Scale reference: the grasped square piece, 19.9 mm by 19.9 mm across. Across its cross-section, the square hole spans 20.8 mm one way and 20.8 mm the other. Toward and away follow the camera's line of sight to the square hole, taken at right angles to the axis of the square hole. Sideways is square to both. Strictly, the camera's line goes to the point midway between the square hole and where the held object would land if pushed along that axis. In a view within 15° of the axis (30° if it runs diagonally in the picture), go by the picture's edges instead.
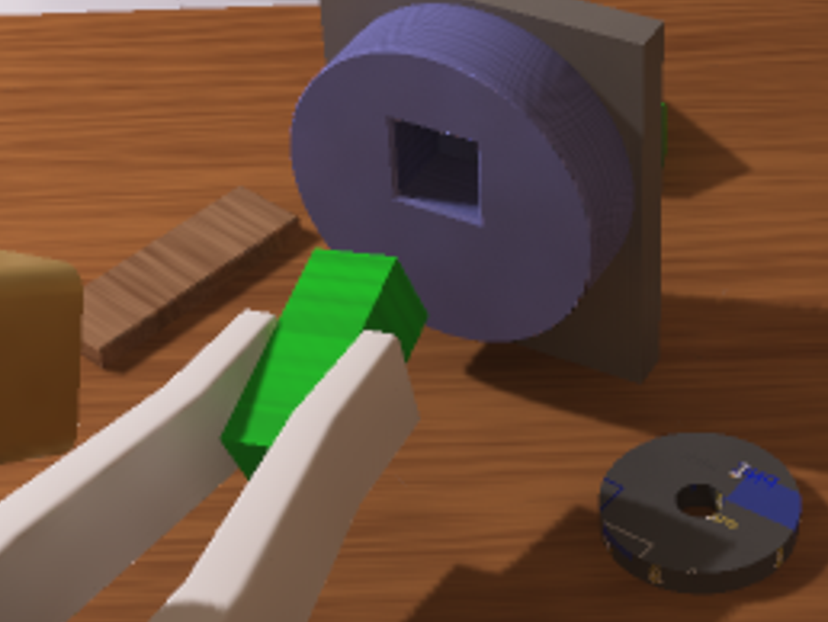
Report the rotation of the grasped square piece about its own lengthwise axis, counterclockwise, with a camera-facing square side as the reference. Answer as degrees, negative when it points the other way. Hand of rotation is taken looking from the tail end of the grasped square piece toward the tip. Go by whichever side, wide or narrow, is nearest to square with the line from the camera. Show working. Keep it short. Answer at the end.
Across its tip, its midline runs from (331, 277) to (413, 286)
Square to the camera, that would run from (329, 261) to (414, 302)
So it's rolled about 36° counterclockwise
=> 36
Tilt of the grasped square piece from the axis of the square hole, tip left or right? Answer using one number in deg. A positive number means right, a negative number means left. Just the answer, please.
-14
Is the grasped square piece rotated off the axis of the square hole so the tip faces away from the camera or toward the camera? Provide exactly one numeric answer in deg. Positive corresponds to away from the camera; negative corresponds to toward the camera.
-10
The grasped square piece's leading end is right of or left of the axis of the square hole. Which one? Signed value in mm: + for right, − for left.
5.9
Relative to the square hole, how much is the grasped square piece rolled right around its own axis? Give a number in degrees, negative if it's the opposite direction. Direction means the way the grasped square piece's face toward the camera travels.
-10
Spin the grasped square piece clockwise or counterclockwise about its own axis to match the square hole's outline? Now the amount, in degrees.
Clockwise, 10°
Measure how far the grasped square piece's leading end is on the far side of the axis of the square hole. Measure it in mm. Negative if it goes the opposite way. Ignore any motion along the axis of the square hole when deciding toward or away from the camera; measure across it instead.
2.9
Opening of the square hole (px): (434, 171)
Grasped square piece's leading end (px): (372, 282)
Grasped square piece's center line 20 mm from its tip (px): (335, 358)
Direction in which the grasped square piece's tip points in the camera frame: [0.36, -0.80, 0.48]
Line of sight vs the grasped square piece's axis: 60°
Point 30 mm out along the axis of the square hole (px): (364, 248)
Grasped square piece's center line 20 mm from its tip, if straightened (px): (322, 337)
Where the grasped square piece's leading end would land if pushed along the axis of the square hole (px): (448, 196)
